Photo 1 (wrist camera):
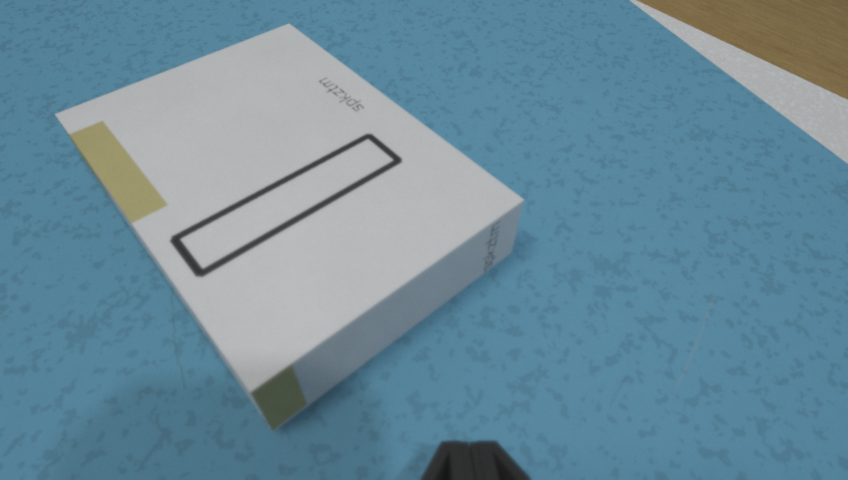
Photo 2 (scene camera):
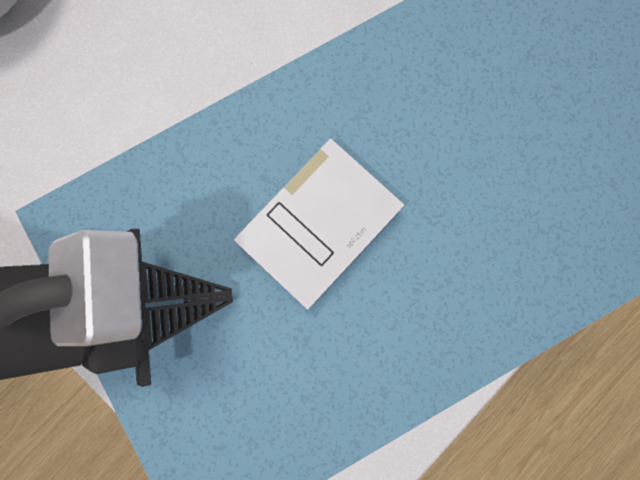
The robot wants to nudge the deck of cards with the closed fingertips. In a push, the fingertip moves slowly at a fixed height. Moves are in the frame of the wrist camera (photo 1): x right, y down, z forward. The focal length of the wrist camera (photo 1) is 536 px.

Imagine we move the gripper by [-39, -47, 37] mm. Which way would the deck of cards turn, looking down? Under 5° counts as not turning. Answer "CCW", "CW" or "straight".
straight

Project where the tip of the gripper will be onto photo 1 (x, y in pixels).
[296, 204]

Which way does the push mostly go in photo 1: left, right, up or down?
up

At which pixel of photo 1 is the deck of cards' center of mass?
[282, 183]

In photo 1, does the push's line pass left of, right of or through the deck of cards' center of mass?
Through it

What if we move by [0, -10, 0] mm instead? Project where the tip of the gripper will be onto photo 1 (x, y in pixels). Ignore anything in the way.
[468, 399]
